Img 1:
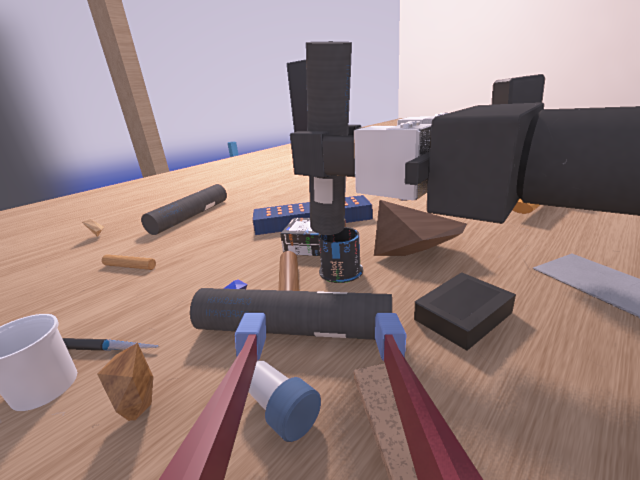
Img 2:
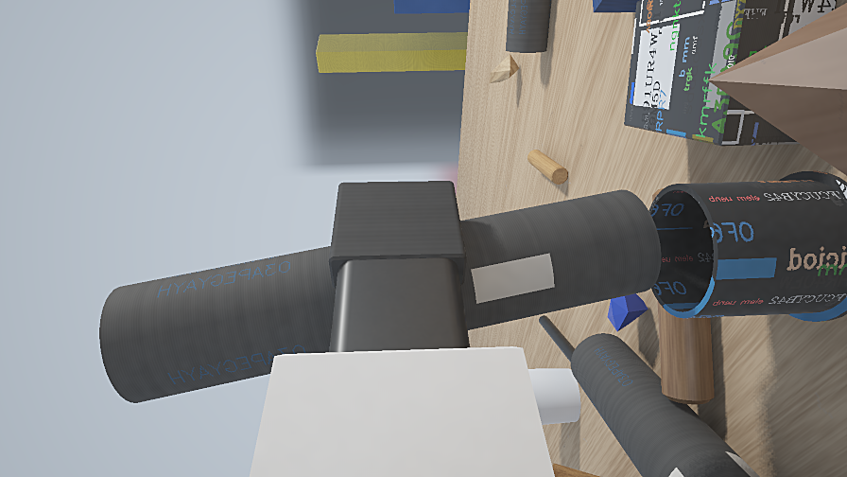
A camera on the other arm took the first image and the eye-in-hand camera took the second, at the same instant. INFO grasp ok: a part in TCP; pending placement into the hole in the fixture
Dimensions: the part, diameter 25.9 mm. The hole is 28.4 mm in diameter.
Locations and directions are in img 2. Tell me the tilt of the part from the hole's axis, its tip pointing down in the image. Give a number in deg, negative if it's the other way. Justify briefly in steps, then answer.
Tip at (629, 240)
50 mm back along its center line: (434, 281)
If it were straight, that would be at (429, 247)
The difference has a component of 33.1 px down in the image
At about 4.14 px/mm, that's 33.1 / 4.14 = 8.0 mm
Its rear end leans asin(8.0 / 50) = 9° that way, so its tip points up in the image
Answer: -9
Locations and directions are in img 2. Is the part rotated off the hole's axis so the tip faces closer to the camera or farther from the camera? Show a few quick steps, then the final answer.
If it were straight, the part would be seen about 65° from end-on
It's seen about 61° from end-on
Its rear end leans 65 - 61 = 4° closer to the camera, so its tip points farther from the camera
Answer: farther
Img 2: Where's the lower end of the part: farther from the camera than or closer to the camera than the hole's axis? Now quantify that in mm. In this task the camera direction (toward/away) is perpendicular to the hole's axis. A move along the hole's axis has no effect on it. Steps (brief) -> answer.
Img 2: tip at (629, 240), hole at (675, 250)
Img 1: tip at (327, 225), hole at (338, 234)
Let g be the gap along the axis, d the offset away from img 2's camera, and s the offset downward in img 2
s ≈ -2.8 mm
In img 2 it looks 10.2 mm out along the axis: 0.87 g + 0.49 d + 0.01 s = 10.2
In img 1 it looks -8.3 mm across the axis (right is positive): -0.99 d + 0.12 s = -8.3
Solving: g = 7.2 mm, d = 8.0 mm
Answer: farther, 8.0 mm
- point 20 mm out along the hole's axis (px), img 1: (337, 209)
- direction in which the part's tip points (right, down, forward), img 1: [0.00, 0.83, 0.55]
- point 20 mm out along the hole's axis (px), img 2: (591, 253)
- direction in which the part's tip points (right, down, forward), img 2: [0.98, -0.19, 0.11]
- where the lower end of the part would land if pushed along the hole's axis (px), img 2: (657, 239)
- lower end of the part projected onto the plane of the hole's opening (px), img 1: (327, 234)
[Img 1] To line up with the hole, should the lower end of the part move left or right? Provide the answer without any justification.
right
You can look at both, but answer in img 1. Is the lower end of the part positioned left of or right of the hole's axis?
left
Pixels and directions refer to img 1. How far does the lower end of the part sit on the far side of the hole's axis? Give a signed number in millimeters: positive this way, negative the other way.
+2.0
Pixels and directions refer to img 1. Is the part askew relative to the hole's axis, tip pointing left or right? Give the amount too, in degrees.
left, 5°
